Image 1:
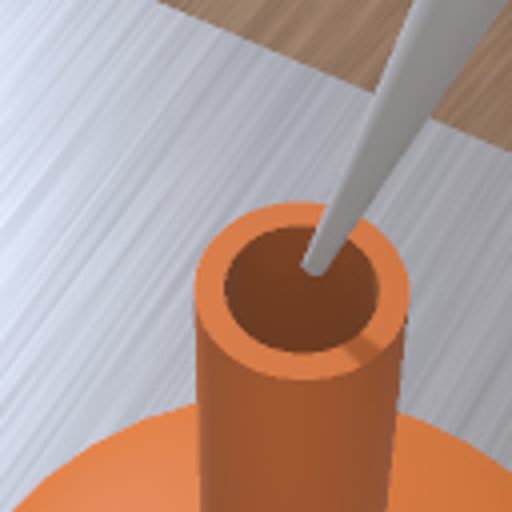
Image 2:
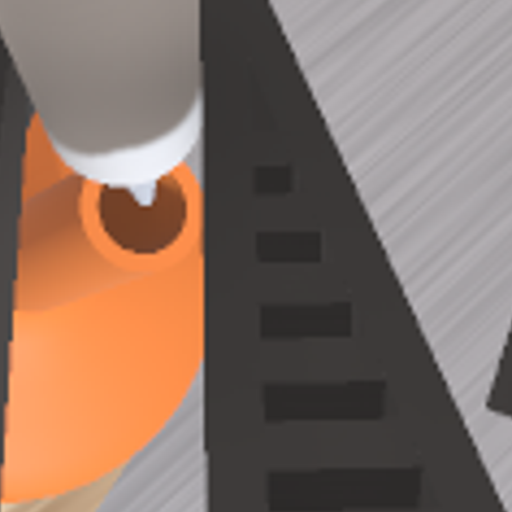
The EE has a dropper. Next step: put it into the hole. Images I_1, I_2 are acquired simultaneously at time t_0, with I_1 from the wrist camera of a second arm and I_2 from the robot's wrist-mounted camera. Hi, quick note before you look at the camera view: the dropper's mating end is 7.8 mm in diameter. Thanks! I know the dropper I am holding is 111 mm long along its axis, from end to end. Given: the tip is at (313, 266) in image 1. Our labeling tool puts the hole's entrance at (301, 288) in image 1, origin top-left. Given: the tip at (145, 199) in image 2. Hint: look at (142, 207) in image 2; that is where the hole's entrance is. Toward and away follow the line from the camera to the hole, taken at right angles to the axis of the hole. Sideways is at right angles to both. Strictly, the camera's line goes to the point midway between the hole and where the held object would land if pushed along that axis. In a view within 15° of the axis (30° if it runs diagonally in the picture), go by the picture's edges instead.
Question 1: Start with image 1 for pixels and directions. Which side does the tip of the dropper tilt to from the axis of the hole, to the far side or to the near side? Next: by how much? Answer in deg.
near side, 8°
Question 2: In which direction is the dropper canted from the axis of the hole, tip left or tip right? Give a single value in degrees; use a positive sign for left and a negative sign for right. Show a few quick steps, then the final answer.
Tip at (313, 266)
20 mm back along its center line: (430, 52)
If it were straight, that would be at (323, 68)
The difference has a component of 107.6 px right
At about 17.11 px/mm, that's 107.6 / 17.11 = 6.3 mm
Its tail end leans asin(6.3 / 20) = 18° that way, so its tip points left
Final answer: 18
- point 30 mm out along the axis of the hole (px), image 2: (236, 163)
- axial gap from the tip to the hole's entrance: 2.8 mm
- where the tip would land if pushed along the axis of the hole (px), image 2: (137, 203)
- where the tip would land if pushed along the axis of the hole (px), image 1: (312, 291)
